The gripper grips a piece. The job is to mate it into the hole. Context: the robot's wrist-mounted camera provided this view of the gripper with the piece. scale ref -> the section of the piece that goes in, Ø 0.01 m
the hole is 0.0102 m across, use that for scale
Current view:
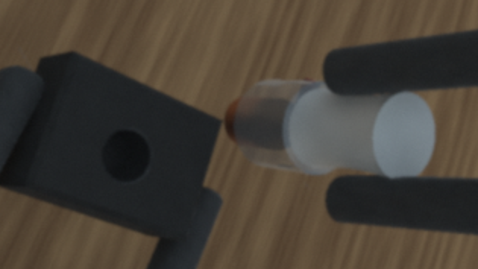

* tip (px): [243, 120]
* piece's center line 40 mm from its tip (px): [383, 134]
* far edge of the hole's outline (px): [151, 154]
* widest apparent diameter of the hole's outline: 53 px
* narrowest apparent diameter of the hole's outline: 47 px
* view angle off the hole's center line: 28.6 degrees
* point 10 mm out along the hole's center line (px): [154, 156]
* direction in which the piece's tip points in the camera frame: [-0.66, -0.06, 0.75]
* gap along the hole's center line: 10.5 mm
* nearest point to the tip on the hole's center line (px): [156, 156]
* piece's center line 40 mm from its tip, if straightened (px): [389, 114]

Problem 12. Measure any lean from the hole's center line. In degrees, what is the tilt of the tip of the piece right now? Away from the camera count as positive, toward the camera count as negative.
+1.7°

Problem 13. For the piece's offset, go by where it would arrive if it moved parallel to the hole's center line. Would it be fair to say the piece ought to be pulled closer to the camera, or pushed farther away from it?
pulled

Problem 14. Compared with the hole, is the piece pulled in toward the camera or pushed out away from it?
Pushed out

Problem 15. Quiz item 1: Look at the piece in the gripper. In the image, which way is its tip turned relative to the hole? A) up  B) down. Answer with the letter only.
A

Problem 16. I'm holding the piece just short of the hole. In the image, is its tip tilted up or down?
Up

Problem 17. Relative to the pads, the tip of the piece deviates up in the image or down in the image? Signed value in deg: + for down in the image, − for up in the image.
-4.8
